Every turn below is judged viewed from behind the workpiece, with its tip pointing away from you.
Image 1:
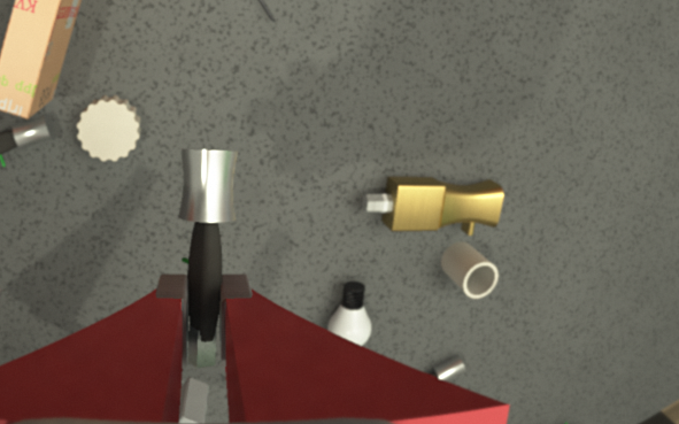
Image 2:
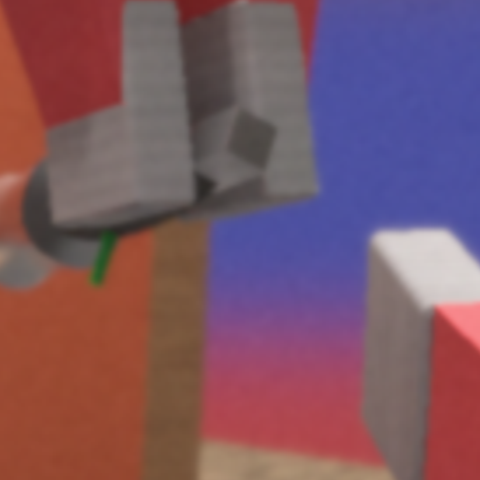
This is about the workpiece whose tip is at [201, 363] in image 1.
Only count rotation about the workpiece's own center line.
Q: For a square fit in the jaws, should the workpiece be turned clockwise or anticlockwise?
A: Clockwise
